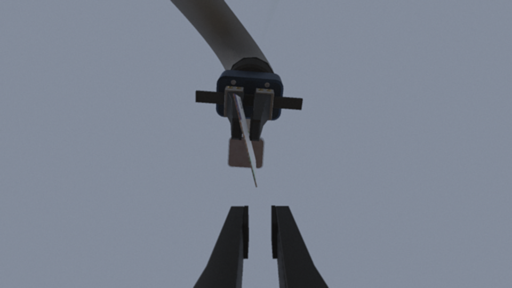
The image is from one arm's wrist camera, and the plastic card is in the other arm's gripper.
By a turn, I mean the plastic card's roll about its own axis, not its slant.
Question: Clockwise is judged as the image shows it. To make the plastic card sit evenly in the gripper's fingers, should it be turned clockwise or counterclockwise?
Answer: clockwise
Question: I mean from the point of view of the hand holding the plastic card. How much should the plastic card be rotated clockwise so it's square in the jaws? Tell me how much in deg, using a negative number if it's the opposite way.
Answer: -18
